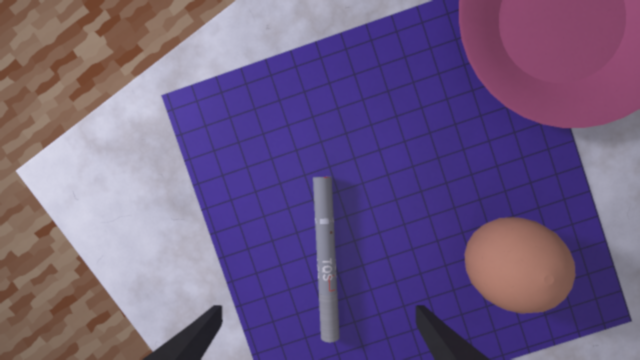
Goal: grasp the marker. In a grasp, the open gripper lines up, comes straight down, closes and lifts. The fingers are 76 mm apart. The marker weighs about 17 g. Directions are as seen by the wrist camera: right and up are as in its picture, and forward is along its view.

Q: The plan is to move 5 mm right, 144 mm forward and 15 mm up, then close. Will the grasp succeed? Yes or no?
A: Yes

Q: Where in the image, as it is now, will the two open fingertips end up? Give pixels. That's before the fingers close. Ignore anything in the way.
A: (280, 223) and (368, 223)

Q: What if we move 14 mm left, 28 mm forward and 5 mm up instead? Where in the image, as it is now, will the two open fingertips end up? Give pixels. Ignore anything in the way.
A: (211, 279) and (367, 279)

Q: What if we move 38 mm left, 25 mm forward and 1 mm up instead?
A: (160, 288) and (319, 288)

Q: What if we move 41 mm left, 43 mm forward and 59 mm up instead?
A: (170, 169) and (312, 168)

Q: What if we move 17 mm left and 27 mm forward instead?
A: (205, 289) and (362, 289)
